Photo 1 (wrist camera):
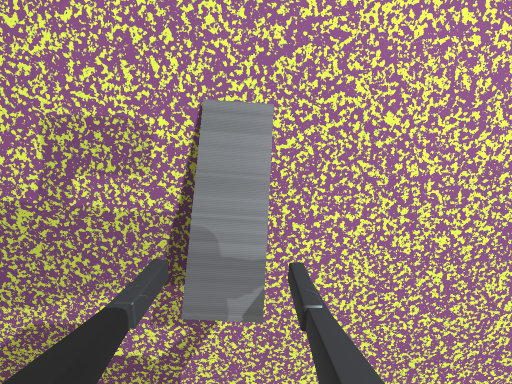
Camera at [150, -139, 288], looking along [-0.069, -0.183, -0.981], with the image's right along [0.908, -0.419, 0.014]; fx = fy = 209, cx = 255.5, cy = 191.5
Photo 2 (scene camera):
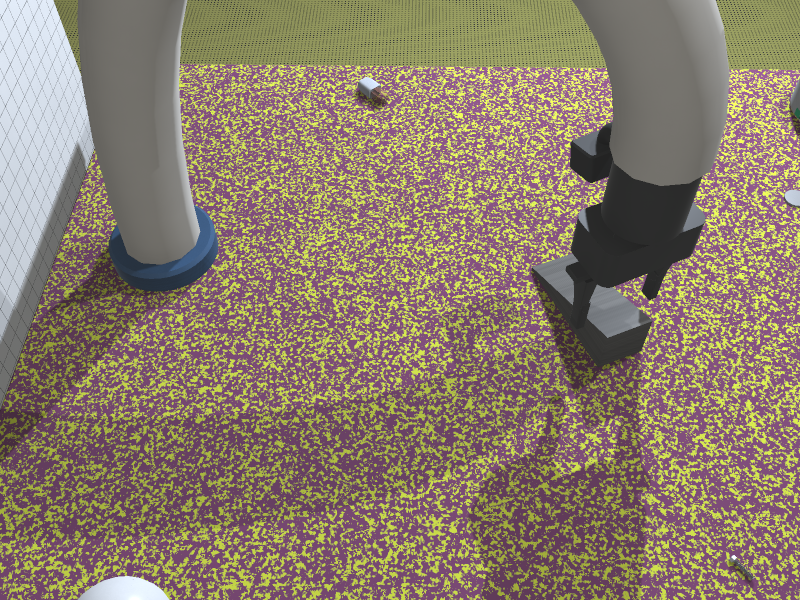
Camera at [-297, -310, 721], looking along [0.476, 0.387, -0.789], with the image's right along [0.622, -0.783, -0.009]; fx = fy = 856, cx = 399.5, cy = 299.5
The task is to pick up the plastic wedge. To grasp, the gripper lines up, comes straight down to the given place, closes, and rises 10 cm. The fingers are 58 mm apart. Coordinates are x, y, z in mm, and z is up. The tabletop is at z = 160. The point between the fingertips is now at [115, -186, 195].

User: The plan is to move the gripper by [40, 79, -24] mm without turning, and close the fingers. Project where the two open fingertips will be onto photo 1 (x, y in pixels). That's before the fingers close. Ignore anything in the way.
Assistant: [179, 87] and [291, 91]

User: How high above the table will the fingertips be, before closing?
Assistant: 11 mm

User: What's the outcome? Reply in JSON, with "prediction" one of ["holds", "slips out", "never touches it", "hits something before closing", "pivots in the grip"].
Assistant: {"prediction": "never touches it"}
